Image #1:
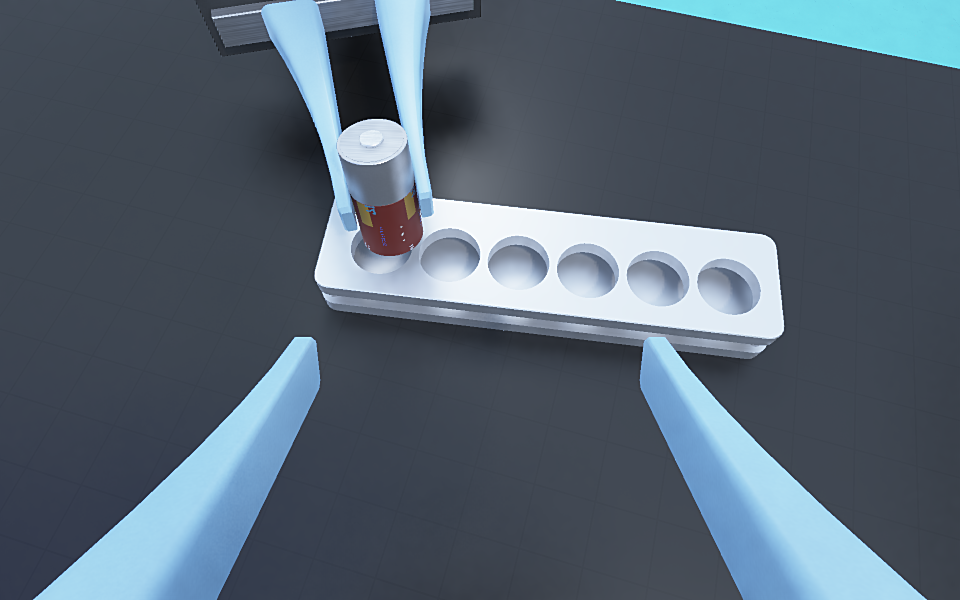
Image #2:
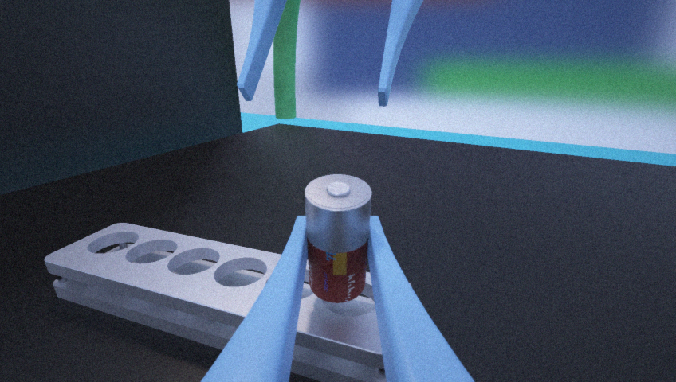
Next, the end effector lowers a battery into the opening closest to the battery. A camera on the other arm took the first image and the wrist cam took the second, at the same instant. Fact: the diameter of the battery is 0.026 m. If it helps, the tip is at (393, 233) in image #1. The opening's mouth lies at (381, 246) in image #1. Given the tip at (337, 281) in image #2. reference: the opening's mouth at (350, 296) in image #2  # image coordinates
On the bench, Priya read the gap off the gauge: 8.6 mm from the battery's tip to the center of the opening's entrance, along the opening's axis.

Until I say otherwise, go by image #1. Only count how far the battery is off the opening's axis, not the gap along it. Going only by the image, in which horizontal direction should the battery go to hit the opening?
Leftward
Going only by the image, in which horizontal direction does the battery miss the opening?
Rightward
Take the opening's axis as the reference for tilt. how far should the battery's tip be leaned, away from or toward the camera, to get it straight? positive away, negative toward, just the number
+12°
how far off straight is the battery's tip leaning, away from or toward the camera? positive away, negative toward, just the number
-12°
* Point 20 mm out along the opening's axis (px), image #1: (375, 222)
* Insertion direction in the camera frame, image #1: [-0.01, 0.43, 0.90]
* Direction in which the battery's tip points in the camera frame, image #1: [0.04, 0.59, 0.80]
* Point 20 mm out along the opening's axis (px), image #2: (351, 260)
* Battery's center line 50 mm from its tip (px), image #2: (338, 190)
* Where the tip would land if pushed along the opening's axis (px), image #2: (337, 296)
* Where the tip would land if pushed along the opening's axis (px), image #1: (395, 244)
